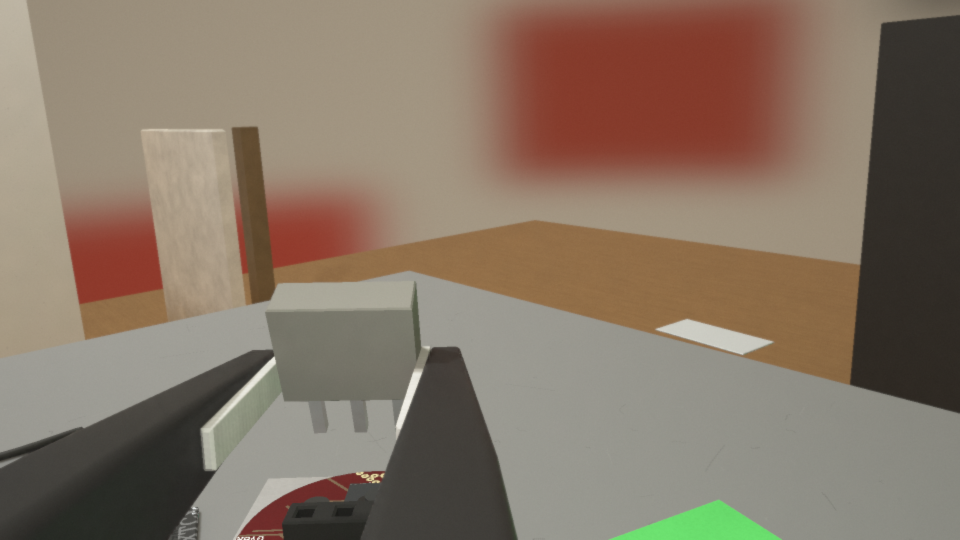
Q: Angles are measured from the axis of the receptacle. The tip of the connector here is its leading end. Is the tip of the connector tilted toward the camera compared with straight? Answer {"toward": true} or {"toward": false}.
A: {"toward": false}
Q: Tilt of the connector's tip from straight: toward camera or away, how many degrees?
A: Away, 18°
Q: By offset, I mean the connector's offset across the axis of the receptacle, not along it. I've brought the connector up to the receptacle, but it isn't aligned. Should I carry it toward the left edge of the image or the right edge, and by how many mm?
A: The left edge, 4.9 mm
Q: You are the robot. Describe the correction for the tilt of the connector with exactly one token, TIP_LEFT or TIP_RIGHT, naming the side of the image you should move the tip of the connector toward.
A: TIP_LEFT
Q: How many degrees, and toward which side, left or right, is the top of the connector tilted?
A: 3 degrees, left
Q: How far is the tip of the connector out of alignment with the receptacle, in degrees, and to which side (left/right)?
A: 3 degrees, right
